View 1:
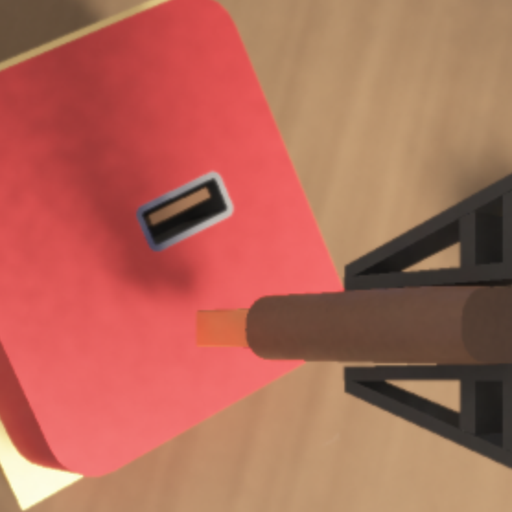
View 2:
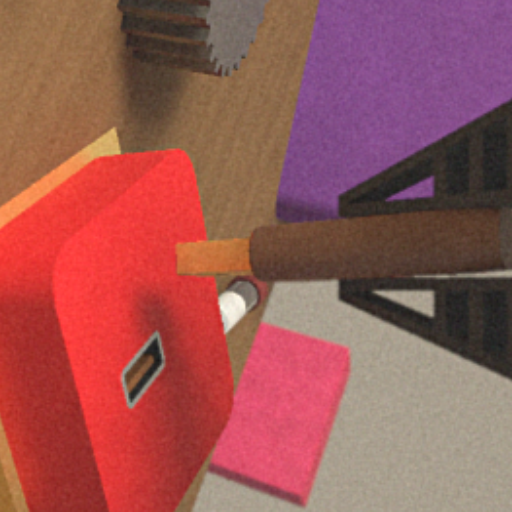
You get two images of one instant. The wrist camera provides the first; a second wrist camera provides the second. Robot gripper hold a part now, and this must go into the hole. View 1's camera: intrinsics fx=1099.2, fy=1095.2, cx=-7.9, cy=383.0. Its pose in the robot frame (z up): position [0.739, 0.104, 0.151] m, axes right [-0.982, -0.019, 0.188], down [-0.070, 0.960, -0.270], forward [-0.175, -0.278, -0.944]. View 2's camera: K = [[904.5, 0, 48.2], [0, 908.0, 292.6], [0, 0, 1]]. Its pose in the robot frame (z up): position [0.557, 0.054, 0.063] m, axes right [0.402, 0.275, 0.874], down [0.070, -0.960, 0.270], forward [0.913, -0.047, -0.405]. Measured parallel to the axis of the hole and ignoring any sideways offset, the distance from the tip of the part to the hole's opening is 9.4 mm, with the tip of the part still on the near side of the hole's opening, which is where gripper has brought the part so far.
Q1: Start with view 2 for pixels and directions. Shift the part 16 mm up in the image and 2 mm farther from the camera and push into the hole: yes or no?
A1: No. That move goes the wrong way. Tilt the part's back end 6.0° farther from the camera, pivoting on its tip. Turn it 26.1° counterclockwise, as seen from its back end. Shift the part 16 mm down in the image and 2 mm farther from the camera. Then slide it straight in.
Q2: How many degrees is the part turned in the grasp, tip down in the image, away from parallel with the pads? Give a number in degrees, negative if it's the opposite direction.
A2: 2.1
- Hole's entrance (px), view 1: [185, 211]
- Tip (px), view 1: [234, 329]
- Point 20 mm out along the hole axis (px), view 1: [269, 186]
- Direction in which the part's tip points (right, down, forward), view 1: [-0.42, -0.04, 0.90]
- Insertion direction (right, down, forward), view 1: [-0.33, 0.00, 0.94]
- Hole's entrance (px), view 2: [143, 368]
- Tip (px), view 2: [196, 260]
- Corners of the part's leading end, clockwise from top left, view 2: [174, 243], [215, 246], [216, 276], [175, 275]
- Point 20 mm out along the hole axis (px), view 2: [271, 375]
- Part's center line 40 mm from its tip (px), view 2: [495, 240]
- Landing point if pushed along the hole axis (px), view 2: [138, 261]
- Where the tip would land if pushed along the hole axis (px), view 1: [196, 332]
